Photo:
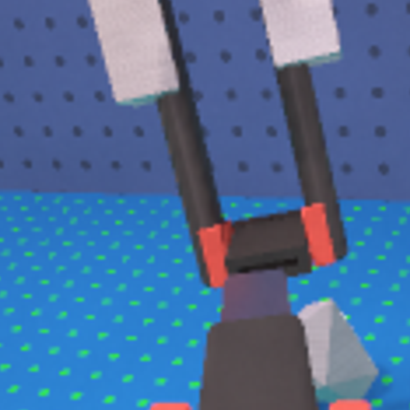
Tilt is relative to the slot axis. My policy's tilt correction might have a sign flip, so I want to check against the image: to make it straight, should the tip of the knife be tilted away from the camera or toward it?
The tip should be tilted toward the camera.

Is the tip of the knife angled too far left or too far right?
Too far left

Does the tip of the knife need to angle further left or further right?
Further right

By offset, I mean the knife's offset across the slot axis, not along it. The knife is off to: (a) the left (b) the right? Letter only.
a

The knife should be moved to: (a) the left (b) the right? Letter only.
b
